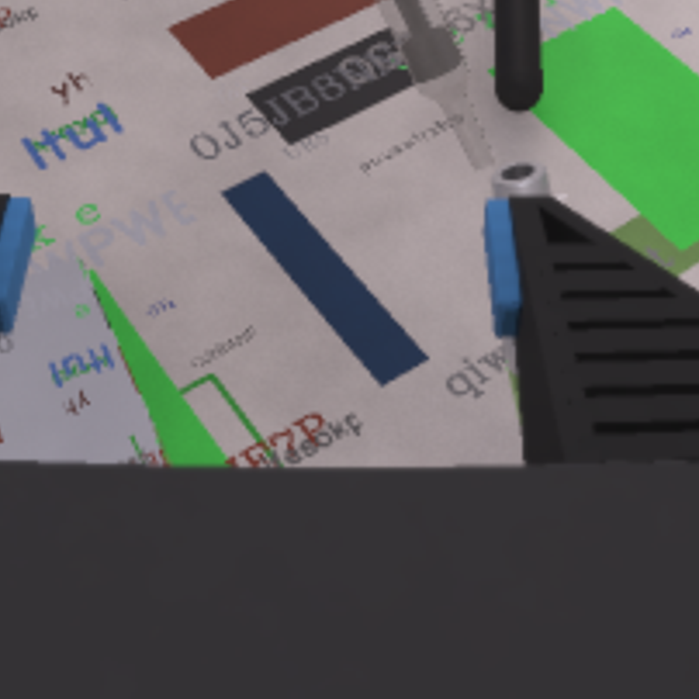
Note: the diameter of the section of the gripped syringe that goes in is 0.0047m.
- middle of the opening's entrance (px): (517, 172)
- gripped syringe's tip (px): (483, 164)
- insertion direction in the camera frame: [0.24, 0.91, 0.33]
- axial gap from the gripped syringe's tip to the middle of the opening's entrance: 3 mm
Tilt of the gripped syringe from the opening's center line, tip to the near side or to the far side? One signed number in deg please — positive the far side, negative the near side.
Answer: -5
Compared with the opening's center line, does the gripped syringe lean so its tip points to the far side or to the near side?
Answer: near side
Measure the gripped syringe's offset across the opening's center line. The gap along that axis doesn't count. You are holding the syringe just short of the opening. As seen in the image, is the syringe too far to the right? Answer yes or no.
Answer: No
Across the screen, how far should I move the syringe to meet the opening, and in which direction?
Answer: 5 mm to the right
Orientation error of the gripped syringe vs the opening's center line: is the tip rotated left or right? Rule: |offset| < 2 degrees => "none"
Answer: right
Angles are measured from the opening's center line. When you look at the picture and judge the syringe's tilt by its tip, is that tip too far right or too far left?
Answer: The tip is too far right.
